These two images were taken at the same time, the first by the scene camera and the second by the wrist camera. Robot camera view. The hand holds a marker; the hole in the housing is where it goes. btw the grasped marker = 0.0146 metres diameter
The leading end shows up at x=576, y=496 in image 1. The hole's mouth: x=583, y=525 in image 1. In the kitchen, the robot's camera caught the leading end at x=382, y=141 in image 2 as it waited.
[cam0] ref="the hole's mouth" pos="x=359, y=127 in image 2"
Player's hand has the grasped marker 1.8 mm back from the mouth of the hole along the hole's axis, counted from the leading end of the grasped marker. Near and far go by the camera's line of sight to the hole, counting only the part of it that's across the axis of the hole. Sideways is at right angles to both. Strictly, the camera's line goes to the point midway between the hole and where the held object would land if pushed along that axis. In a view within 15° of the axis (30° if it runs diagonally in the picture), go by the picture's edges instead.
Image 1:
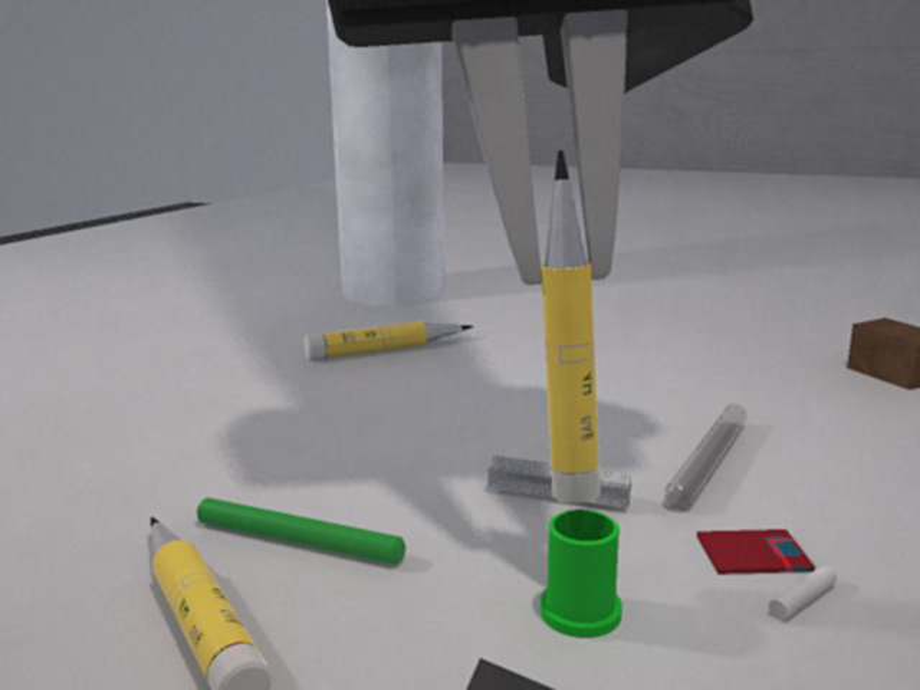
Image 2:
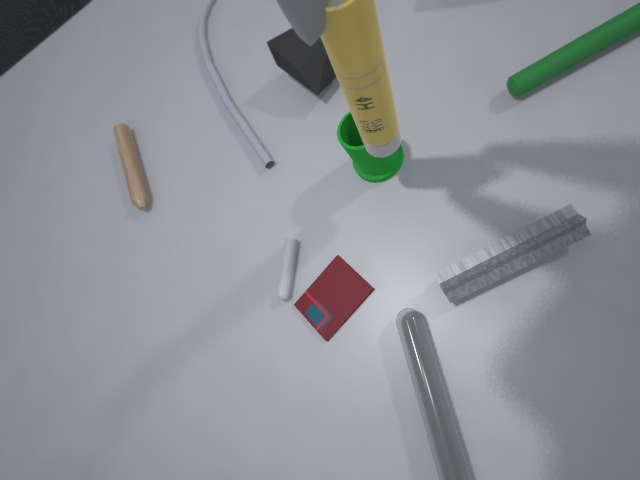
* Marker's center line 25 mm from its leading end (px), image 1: x=572, y=418
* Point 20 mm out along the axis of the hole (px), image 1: x=585, y=463
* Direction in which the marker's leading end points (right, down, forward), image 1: [0.07, 0.98, 0.20]
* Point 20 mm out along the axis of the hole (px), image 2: x=342, y=98
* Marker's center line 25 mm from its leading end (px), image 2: x=372, y=105
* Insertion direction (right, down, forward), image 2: [0.41, 0.26, 0.87]
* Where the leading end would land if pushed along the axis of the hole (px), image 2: x=384, y=143
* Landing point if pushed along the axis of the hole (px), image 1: x=576, y=502
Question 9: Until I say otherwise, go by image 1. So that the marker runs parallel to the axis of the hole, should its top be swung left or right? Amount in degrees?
4 degrees right
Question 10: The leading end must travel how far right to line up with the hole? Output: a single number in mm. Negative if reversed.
2.4
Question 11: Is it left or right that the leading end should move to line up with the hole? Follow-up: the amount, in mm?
2.4 mm right
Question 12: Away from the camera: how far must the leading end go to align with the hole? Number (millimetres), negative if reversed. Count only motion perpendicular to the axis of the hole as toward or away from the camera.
-14.1
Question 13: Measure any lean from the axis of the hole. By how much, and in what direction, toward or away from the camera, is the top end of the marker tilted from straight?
6° away from the camera
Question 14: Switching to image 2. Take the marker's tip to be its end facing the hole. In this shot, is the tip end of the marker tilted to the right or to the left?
It's tilted to the left.
